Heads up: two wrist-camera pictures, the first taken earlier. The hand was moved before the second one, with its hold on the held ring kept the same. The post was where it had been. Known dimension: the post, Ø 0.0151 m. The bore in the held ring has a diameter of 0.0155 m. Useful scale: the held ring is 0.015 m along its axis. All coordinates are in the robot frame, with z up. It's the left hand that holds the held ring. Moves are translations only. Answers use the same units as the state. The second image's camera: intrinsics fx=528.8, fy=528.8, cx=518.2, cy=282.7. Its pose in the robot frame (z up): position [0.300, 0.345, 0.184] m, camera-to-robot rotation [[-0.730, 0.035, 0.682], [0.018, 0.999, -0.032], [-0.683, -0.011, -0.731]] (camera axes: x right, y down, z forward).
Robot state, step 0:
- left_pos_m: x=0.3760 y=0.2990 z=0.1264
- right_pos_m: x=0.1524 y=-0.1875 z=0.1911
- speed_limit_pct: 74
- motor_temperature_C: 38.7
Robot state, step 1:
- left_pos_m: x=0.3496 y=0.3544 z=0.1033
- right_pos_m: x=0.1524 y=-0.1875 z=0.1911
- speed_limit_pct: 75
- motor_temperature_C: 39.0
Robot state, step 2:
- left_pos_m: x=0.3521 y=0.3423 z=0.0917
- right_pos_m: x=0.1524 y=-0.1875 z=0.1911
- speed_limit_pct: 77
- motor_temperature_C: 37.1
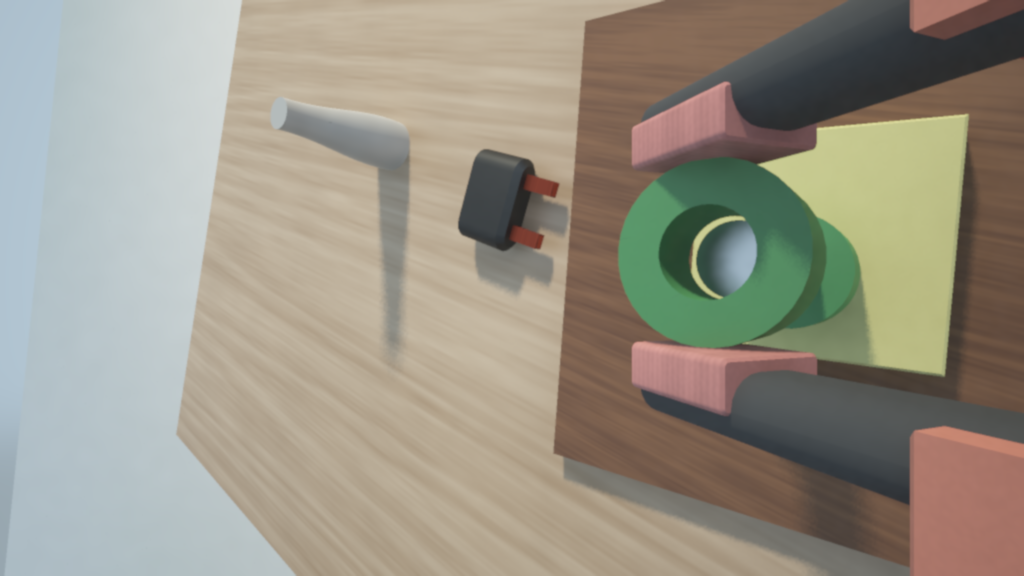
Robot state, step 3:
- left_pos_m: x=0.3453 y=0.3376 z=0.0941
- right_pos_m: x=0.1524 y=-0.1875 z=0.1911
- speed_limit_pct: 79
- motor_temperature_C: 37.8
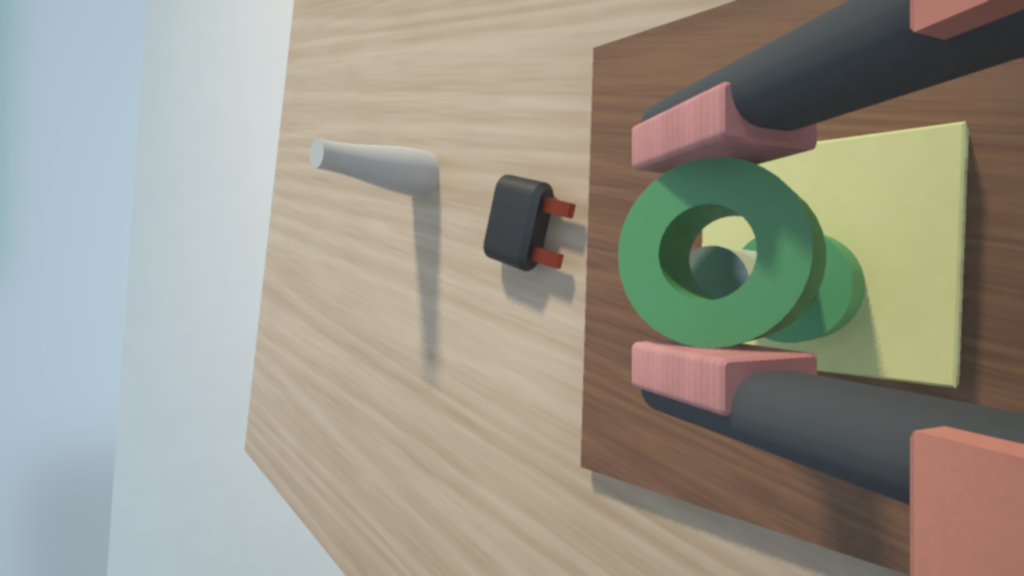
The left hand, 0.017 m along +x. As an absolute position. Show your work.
Now at x=0.3453 y=0.3376 z=0.0941
Move by x=0.0170 y=0.0000 z=0.0000
x: 0.3453 + 0.0170 = 0.3623
y: 0.3376 + 0.0000 = 0.3376
z: 0.0941 + 0.0000 = 0.0941
Answer: x=0.3623 y=0.3376 z=0.0941
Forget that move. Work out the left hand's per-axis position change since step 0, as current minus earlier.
x=-0.0307 y=0.0386 z=-0.0323
